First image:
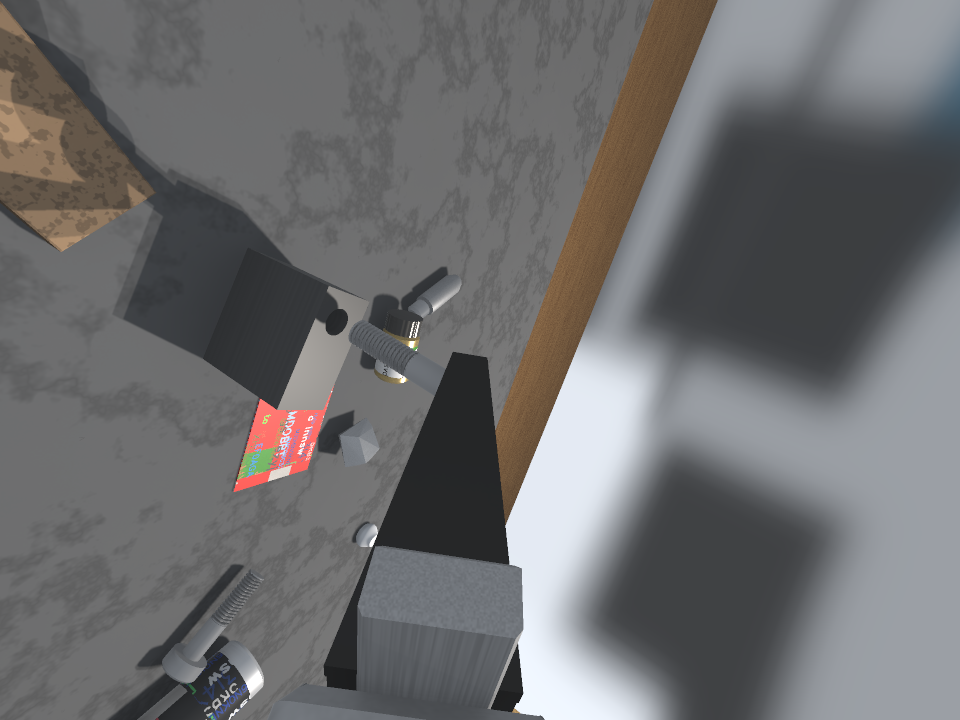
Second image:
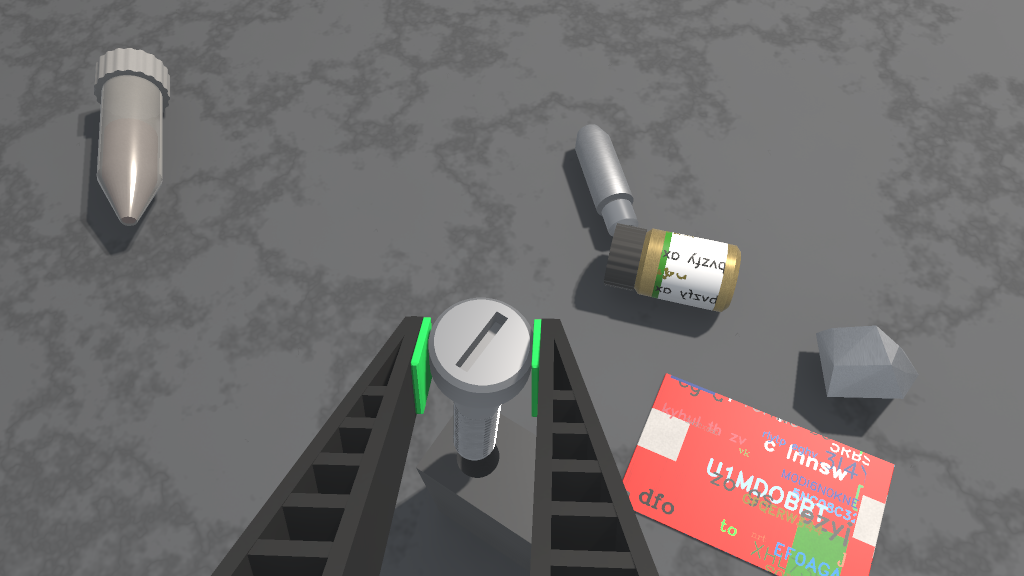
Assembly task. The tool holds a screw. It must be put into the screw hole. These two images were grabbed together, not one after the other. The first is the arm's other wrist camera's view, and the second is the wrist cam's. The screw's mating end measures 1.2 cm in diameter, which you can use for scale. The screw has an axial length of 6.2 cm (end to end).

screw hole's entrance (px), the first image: (336, 322)
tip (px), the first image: (358, 331)
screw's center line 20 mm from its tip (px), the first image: (393, 353)
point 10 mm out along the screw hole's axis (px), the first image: (353, 330)
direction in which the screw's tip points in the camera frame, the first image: [-0.83, -0.47, 0.31]
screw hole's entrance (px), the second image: (478, 456)
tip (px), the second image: (474, 440)
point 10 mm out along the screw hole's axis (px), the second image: (475, 446)
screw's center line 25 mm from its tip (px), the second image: (477, 407)
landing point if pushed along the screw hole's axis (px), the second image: (477, 453)
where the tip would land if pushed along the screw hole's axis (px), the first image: (338, 321)
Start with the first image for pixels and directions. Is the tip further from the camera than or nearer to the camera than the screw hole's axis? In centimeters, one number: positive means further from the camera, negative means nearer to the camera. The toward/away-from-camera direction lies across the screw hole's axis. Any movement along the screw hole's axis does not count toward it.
0.06
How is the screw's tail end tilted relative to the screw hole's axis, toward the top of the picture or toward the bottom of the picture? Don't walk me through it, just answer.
down
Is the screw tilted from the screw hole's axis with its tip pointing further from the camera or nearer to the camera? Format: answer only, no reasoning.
nearer
